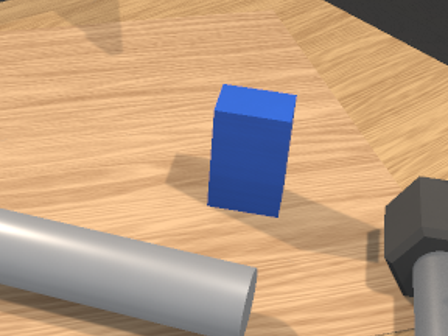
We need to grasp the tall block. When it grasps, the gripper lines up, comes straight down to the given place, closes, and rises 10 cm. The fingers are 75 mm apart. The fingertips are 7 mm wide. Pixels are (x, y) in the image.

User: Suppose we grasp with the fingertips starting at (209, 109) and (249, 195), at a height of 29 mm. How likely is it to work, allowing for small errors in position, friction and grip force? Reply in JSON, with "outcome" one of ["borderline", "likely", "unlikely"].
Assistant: {"outcome": "likely"}
